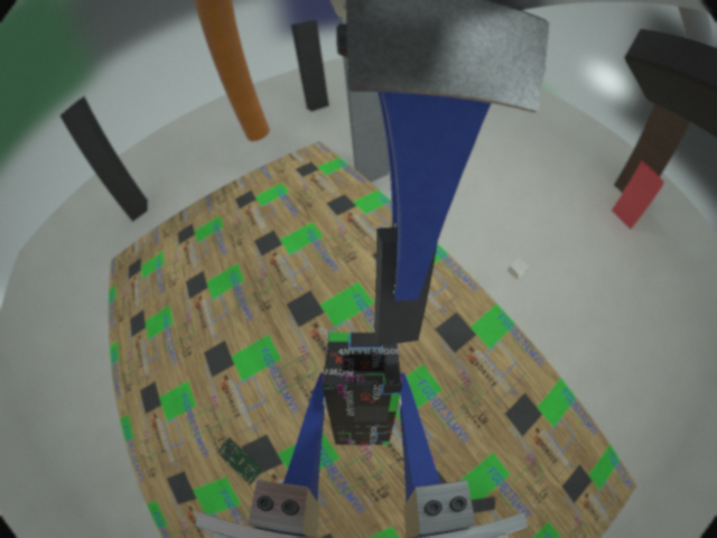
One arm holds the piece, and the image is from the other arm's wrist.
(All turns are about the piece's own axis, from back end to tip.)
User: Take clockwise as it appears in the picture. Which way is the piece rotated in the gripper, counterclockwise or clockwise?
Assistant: counterclockwise
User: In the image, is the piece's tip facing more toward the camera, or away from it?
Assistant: away
